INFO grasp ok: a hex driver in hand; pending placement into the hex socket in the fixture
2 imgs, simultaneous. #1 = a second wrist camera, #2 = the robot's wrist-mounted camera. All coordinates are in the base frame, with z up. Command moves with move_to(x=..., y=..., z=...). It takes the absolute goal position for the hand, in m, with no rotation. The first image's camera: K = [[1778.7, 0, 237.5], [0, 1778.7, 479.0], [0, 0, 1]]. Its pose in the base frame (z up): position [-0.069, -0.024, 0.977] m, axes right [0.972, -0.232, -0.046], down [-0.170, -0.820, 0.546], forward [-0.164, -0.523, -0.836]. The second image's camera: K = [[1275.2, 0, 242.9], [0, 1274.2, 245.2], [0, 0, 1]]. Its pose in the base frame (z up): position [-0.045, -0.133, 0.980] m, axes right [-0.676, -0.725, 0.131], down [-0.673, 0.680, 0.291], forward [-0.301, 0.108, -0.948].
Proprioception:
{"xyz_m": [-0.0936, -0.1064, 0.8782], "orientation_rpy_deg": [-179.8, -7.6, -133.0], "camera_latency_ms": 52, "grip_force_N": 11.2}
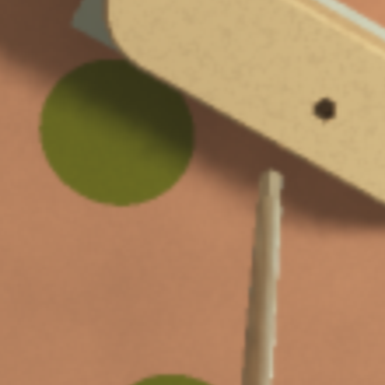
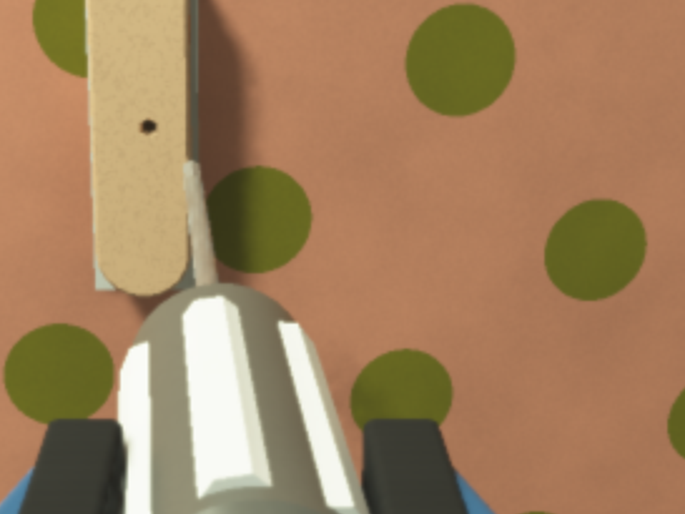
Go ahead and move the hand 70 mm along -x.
move_to(x=-0.1636, y=-0.1064, z=0.8782)
